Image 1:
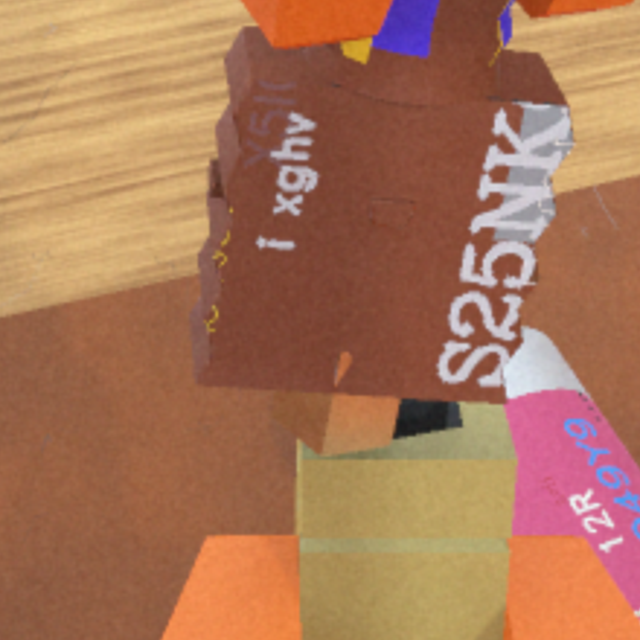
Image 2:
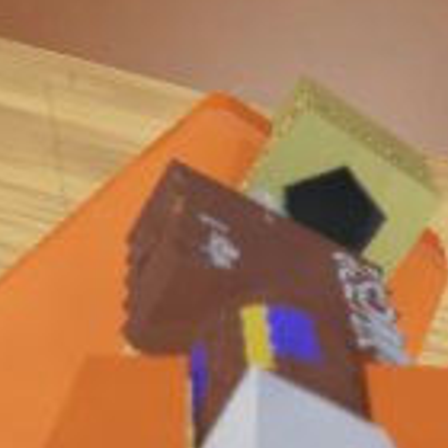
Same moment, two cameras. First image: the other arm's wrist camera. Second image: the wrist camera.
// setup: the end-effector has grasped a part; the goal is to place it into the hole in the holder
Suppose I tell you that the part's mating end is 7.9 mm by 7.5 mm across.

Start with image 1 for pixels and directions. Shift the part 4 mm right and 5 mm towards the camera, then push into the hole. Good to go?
Not yet. That move goes the wrong way. Tilt the part's rear end 8° left and 4° away from the camera, pivoting on its tip. Twist it 5° clockwise, as seen from its rear end. Move the part 4 mm right and 5 mm away from the camera. Then slide it straight in.
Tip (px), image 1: (333, 421)
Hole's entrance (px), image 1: (401, 403)
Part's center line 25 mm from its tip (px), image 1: (401, 71)
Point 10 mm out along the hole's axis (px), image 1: (406, 272)
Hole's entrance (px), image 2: (330, 219)
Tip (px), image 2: (251, 233)
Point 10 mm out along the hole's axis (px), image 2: (333, 245)
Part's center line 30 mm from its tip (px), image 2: (275, 391)
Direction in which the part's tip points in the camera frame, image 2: [-0.02, -0.22, 0.98]
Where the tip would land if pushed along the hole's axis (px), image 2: (252, 229)
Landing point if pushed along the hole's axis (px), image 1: (332, 440)
